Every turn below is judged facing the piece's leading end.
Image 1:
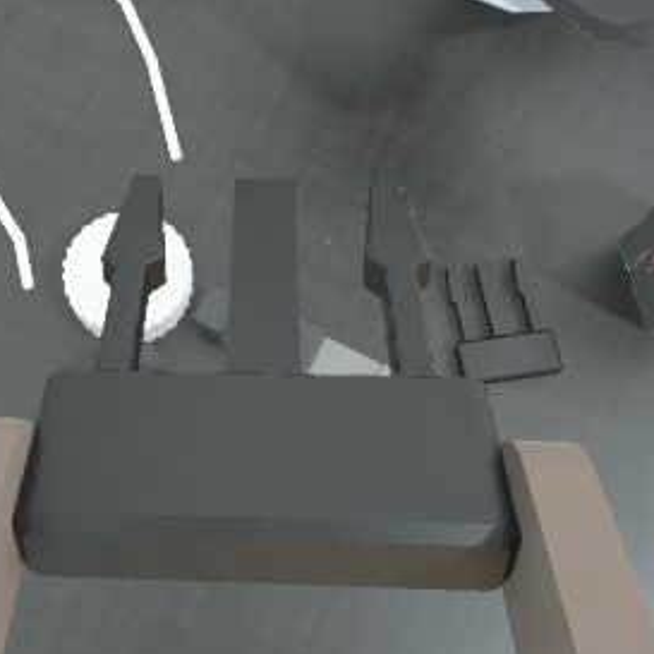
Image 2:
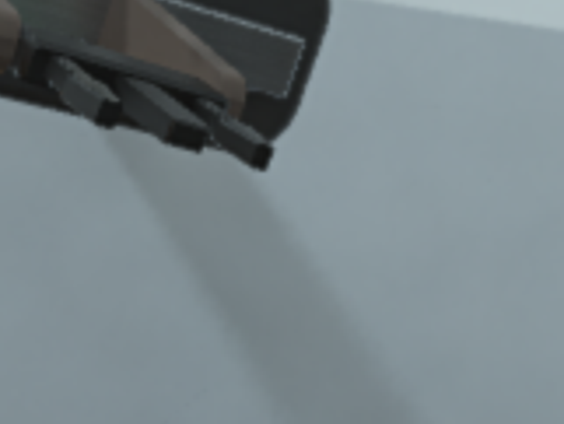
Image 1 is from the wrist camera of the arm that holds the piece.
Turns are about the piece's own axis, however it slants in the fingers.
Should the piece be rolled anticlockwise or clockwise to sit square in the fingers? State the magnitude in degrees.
1.8° anticlockwise

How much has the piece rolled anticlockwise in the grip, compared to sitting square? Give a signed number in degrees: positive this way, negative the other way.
-1.8

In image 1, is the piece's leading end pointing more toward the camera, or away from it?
away
